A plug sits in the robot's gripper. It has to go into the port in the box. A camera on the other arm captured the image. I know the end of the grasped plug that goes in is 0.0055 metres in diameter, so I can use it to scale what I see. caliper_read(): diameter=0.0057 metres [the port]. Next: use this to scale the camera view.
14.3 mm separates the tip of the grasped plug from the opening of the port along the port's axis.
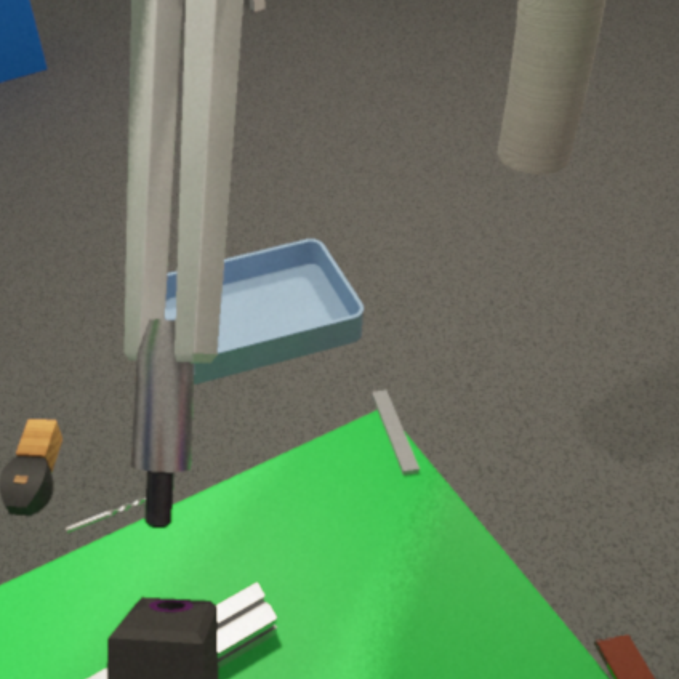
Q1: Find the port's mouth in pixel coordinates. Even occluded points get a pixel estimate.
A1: (171, 605)
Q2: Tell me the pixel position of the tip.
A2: (158, 526)
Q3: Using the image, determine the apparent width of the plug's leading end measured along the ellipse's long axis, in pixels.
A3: 19 px
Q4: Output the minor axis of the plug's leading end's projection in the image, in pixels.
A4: 4 px
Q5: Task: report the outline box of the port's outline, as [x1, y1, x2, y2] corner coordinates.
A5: [156, 601, 185, 610]
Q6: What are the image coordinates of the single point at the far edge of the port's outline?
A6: (170, 601)
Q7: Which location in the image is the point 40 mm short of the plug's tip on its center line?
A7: (167, 322)
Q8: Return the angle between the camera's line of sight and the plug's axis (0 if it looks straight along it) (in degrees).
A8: 78°
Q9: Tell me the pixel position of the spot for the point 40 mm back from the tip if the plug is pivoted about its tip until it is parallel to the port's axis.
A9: (160, 323)
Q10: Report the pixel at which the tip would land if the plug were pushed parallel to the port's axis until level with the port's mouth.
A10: (157, 608)
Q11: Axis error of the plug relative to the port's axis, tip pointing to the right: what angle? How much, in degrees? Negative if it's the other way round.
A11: -2
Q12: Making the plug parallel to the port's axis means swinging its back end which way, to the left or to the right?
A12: left
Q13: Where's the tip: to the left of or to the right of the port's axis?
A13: left
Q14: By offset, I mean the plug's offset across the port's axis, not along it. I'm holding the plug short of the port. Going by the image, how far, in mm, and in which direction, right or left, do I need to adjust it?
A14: 2.7 mm, right
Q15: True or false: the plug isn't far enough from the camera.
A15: True
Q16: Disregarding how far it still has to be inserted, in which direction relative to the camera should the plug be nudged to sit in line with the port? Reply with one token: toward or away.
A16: away
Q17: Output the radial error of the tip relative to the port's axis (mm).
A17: 3.2 mm
